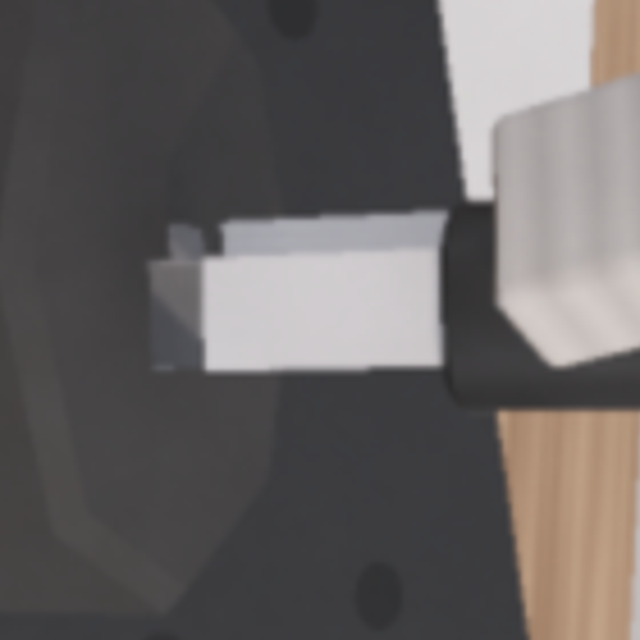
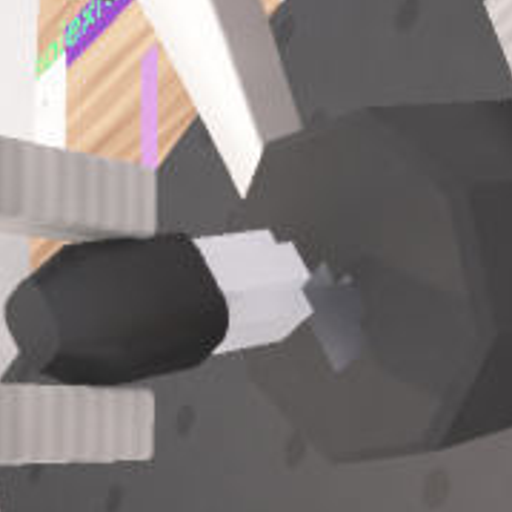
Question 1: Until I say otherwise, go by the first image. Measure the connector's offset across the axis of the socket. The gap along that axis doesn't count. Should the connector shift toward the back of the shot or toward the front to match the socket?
Toward the back
